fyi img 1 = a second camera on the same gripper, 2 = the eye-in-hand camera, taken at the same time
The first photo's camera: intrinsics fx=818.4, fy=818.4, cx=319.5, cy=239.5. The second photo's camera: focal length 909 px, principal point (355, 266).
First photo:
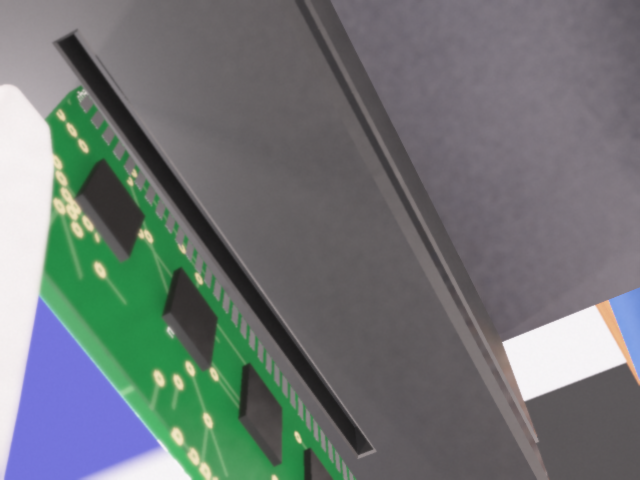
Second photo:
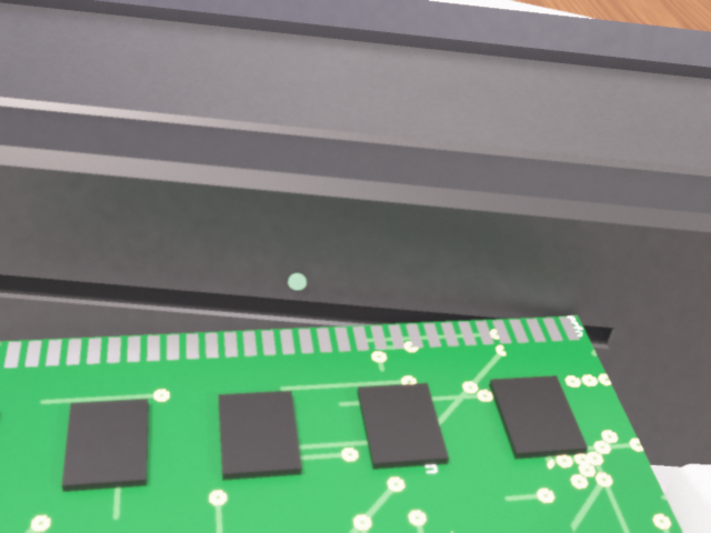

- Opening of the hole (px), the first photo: (244, 285)
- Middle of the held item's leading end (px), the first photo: (251, 339)
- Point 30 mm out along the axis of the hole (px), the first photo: (241, 473)
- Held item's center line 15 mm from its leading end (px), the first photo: (247, 413)
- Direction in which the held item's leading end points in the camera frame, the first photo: [-0.04, -0.43, 0.90]
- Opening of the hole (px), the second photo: (294, 311)
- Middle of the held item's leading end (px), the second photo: (256, 334)
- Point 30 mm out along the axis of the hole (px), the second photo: (277, 527)
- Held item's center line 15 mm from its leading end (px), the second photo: (267, 443)
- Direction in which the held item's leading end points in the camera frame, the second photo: [-0.15, -0.65, 0.75]
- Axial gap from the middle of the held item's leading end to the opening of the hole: 5.8 mm
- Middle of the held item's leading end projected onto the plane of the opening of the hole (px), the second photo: (260, 300)
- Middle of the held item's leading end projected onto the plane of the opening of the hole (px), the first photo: (252, 309)

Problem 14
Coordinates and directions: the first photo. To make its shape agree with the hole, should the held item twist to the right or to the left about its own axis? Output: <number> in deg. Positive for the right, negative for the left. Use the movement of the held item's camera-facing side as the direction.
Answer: 2

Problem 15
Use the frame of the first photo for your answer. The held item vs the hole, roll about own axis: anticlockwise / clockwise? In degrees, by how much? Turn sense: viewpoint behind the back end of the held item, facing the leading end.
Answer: 2° anticlockwise

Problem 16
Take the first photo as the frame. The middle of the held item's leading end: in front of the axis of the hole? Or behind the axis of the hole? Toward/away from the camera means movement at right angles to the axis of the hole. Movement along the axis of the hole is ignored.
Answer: Behind

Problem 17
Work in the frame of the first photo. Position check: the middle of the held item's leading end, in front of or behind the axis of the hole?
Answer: Behind

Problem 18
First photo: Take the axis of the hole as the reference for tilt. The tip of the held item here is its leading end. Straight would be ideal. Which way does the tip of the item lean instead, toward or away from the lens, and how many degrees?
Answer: Away from the lens, 9°

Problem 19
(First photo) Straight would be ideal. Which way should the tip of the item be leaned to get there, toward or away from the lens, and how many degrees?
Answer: Toward the lens, 9°

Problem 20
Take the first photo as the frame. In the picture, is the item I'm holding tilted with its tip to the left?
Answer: No
